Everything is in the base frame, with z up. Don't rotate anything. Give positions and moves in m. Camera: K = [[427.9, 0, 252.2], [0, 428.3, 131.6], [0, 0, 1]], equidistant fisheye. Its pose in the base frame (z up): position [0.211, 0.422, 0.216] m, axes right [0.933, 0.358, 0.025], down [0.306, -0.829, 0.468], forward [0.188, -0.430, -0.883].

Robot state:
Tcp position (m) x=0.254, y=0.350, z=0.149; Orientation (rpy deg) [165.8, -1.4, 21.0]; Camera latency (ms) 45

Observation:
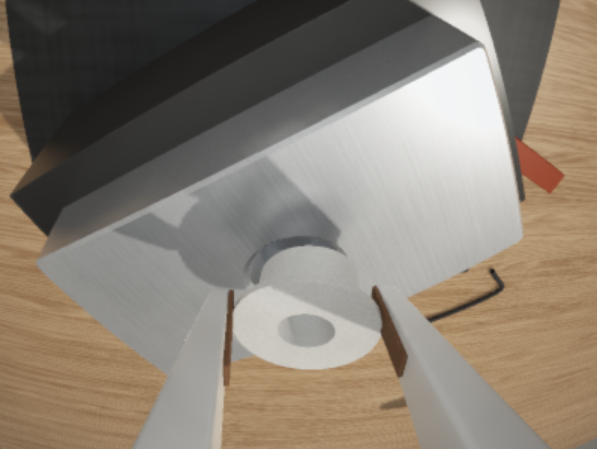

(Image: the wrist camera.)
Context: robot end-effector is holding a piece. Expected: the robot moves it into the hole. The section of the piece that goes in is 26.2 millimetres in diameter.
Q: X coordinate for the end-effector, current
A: 0.254

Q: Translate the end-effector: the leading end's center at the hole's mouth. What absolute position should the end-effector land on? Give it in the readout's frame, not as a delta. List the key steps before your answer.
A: Now at x=0.254, y=0.350, z=0.149
Move by x=0.001, y=-0.008, z=-0.009
x: 0.254 + 0.001 = 0.255
y: 0.350 - 0.008 = 0.342
z: 0.149 - 0.009 = 0.140
Answer: x=0.255, y=0.342, z=0.140
